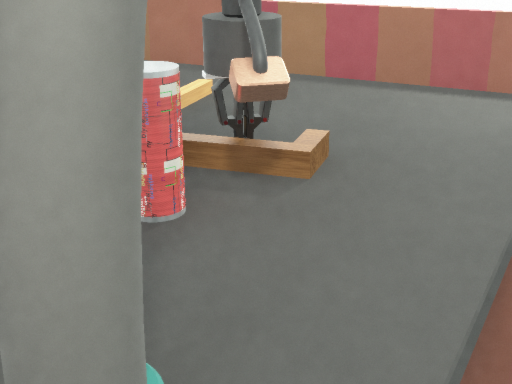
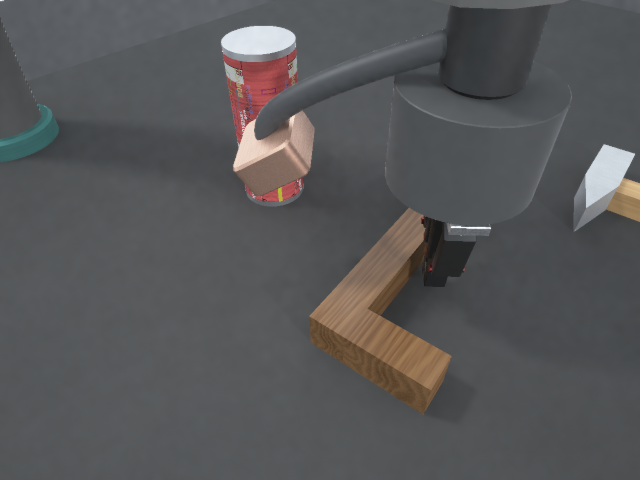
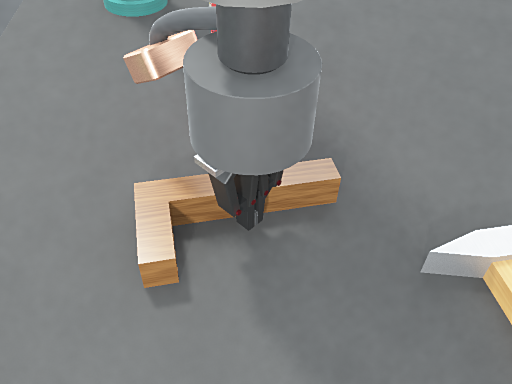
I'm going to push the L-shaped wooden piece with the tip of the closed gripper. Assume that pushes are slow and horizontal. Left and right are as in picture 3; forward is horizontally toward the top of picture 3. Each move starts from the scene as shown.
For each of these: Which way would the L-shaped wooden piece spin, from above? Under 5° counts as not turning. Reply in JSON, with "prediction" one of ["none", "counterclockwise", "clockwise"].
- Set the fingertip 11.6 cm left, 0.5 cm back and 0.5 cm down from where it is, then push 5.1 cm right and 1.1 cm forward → {"prediction": "none"}
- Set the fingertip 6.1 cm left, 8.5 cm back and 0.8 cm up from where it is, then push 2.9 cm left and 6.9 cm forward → {"prediction": "clockwise"}
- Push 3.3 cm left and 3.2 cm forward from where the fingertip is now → {"prediction": "counterclockwise"}
